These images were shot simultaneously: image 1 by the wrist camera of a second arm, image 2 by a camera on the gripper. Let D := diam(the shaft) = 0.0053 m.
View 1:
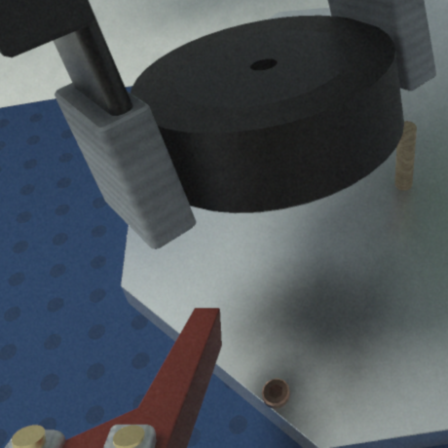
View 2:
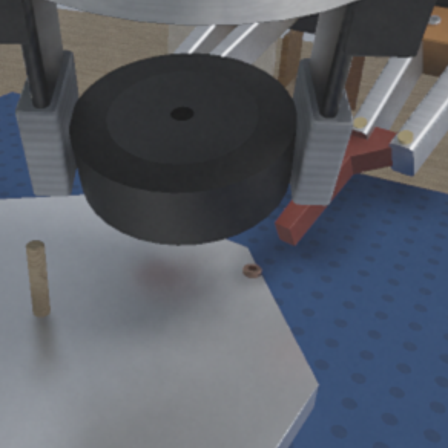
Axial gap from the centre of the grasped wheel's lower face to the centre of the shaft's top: 25.0 mm
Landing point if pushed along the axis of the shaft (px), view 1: (288, 209)
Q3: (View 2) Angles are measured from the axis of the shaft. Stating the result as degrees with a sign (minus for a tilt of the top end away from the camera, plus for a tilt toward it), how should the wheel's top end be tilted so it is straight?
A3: -16°
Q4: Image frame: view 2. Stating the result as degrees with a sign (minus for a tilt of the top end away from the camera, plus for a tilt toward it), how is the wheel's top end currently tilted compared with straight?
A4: +16°
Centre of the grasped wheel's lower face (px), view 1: (279, 138)
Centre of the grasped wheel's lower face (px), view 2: (185, 168)
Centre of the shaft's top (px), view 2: (35, 244)
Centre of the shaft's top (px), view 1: (407, 126)
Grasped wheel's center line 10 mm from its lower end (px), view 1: (271, 97)
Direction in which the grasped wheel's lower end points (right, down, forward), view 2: [0.05, 0.69, 0.72]
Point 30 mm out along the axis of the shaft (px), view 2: (25, 145)
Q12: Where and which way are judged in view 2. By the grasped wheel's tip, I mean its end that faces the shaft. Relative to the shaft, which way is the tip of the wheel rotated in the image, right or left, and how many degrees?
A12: Right, 7 degrees
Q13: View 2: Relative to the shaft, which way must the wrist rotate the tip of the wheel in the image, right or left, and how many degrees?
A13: Left, 7 degrees
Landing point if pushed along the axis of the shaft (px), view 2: (181, 248)
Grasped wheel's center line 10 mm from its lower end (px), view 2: (183, 138)
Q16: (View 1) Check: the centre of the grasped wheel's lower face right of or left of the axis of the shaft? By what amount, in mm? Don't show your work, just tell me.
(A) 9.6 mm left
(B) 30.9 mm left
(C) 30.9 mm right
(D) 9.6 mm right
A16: B
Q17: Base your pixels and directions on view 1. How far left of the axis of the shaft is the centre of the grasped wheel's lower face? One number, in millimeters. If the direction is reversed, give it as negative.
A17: 30.9
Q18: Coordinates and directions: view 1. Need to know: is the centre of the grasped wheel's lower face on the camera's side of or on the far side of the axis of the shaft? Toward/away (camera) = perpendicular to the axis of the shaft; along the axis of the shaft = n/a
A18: Camera's side
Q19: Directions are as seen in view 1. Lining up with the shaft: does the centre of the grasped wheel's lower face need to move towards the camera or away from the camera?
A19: Away
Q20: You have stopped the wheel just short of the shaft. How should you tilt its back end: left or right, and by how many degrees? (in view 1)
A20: Right, 7°
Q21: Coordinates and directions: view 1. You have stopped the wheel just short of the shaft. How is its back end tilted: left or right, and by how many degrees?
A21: Left, 7°
